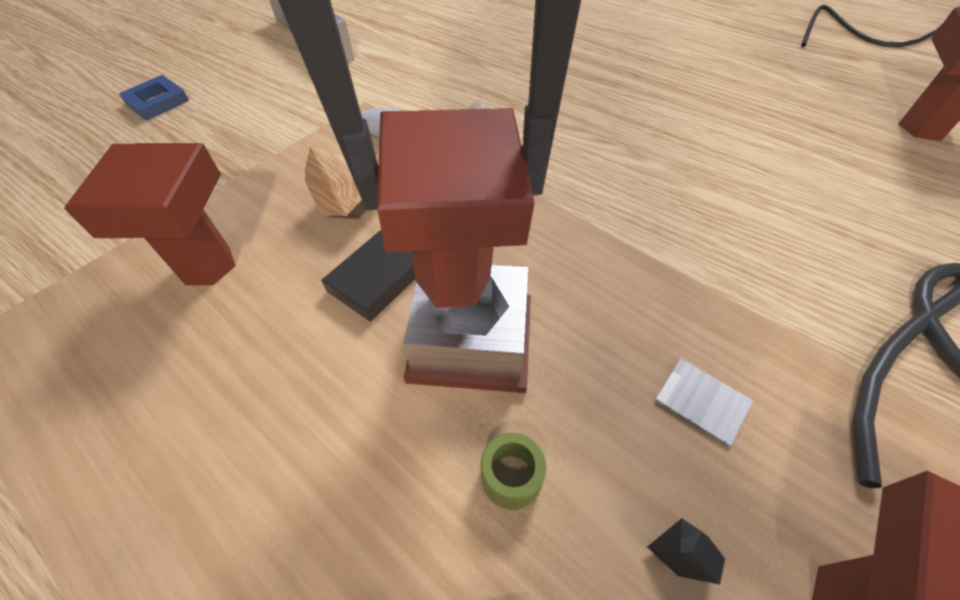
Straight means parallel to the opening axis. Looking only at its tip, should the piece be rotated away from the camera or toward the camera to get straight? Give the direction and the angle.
Toward the camera, 2°
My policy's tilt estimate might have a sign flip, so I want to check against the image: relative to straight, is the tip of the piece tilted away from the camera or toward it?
The tip is tilted away from the camera.
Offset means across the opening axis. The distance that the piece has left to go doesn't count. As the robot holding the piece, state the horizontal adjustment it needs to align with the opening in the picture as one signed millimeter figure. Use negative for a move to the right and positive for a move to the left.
-5.2 mm
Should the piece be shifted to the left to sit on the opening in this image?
No
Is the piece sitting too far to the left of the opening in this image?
Yes
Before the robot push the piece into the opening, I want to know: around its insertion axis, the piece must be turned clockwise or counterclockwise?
Clockwise
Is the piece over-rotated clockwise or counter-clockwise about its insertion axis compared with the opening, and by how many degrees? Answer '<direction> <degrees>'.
counter-clockwise 11
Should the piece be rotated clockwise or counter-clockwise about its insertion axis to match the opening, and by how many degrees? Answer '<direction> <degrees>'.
clockwise 11
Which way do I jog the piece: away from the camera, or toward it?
toward
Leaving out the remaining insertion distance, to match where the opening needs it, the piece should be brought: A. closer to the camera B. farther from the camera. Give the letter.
A
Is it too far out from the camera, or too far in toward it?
Too far out from the camera, 3.1 mm.
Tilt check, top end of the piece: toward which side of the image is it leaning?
Right
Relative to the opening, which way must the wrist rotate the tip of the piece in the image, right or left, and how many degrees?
Right, 3 degrees
